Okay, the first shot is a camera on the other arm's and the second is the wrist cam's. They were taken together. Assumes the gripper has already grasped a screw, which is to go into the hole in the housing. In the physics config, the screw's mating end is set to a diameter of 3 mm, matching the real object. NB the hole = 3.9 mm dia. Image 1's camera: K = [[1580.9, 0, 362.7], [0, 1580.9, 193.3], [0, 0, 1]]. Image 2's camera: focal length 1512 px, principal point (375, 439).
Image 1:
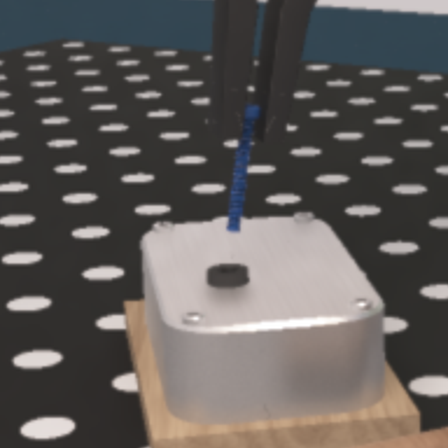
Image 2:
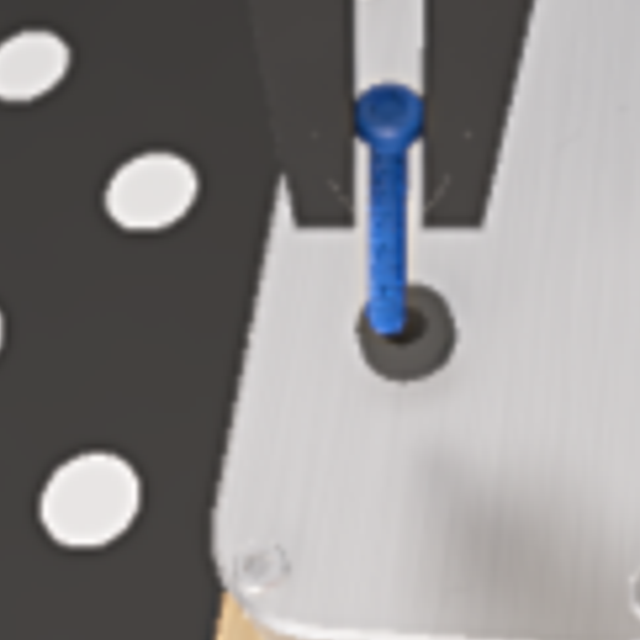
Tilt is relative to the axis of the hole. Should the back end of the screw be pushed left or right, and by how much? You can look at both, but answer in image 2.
Left, 10°
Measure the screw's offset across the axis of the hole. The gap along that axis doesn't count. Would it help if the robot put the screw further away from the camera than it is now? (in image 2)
Yes
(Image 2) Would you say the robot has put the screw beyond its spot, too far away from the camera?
No
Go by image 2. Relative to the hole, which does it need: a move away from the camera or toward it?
away
